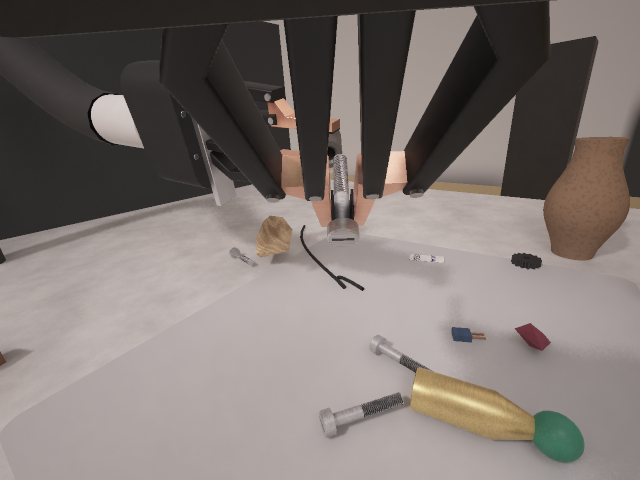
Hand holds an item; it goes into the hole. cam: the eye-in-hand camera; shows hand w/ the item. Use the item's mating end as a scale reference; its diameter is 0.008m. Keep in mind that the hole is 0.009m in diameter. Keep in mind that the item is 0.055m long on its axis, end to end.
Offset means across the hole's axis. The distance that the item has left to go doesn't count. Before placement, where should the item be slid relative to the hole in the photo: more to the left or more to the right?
It should be slid more to the left.
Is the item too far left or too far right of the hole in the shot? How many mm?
Right, 6.8 mm
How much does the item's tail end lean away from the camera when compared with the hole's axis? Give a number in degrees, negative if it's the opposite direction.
21
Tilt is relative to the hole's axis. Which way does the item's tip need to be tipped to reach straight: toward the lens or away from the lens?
Away from the lens, by 21°.
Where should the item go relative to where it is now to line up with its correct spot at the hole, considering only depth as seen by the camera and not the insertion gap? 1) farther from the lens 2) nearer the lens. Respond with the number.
1
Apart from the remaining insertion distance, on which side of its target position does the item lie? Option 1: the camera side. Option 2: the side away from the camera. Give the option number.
1
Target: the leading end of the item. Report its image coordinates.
x=340, y=158
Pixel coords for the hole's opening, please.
x=328, y=154
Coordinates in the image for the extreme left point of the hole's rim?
x=321, y=154
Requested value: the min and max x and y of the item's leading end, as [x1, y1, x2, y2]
[333, 153, 346, 164]
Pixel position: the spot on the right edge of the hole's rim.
x=335, y=154
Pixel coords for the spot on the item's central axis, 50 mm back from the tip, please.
x=342, y=230
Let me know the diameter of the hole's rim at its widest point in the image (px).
14 px
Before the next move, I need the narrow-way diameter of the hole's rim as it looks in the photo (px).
14 px
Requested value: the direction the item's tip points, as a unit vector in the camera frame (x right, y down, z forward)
[0.01, -0.83, 0.56]
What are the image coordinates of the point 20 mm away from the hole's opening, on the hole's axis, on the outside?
x=328, y=166
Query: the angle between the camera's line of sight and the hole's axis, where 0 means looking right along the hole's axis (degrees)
20°
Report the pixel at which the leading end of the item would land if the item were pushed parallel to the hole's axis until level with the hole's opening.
x=339, y=146
